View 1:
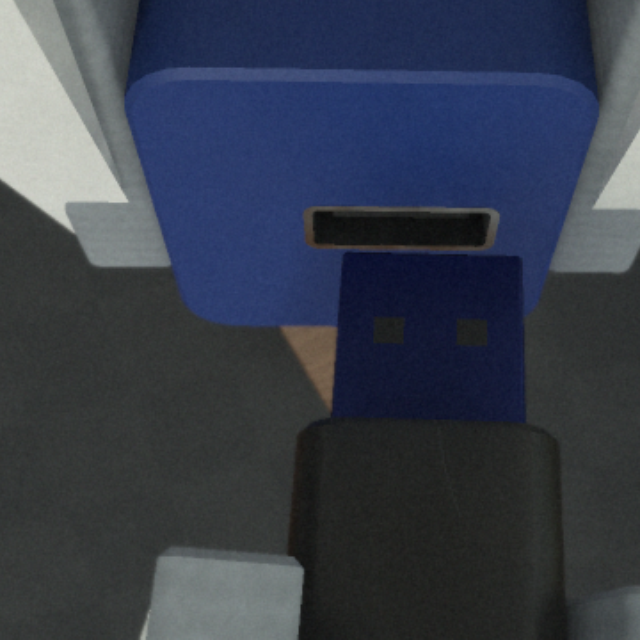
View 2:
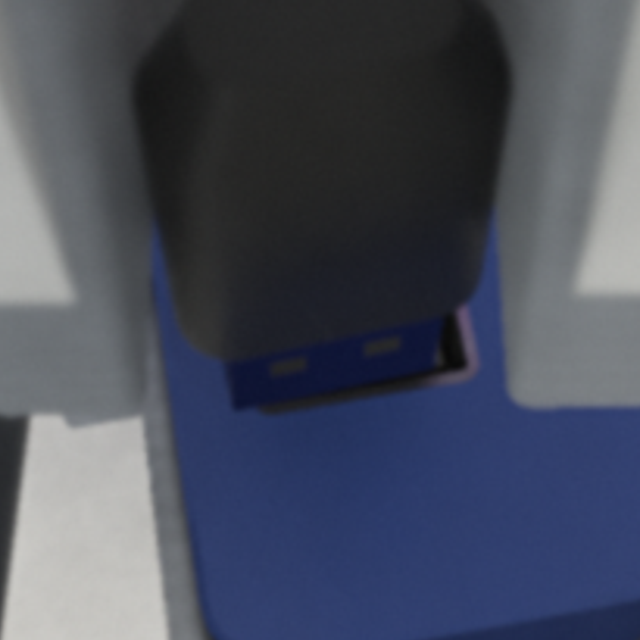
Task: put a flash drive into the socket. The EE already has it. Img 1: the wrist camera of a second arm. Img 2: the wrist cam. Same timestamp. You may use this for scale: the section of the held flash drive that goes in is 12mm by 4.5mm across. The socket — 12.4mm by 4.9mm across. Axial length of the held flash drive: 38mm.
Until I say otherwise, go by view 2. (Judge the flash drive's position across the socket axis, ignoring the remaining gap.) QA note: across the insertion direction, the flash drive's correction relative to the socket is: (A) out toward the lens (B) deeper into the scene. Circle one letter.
B

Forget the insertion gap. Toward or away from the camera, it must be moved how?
Away from the camera

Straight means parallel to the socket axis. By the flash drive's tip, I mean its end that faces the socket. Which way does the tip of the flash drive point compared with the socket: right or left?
Left

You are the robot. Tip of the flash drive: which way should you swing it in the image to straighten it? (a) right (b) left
a

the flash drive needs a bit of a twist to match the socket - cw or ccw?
cw

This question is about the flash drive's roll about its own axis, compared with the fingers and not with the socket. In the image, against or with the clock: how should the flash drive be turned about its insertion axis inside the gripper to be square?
with the clock

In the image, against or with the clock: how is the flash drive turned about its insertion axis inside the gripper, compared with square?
against the clock

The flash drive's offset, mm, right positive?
-2.0 mm

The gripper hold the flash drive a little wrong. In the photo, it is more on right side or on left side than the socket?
Left side

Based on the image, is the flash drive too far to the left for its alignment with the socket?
Yes
